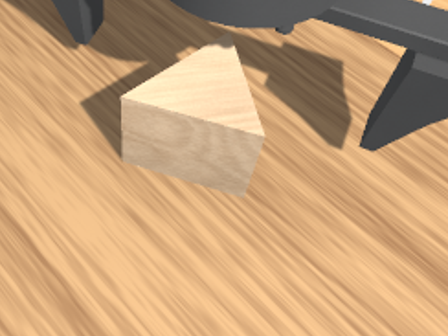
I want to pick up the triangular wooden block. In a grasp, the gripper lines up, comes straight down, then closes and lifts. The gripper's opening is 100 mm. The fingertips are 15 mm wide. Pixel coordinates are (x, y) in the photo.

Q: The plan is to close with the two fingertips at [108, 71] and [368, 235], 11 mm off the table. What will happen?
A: It's held firmly, and lifts cleanly.
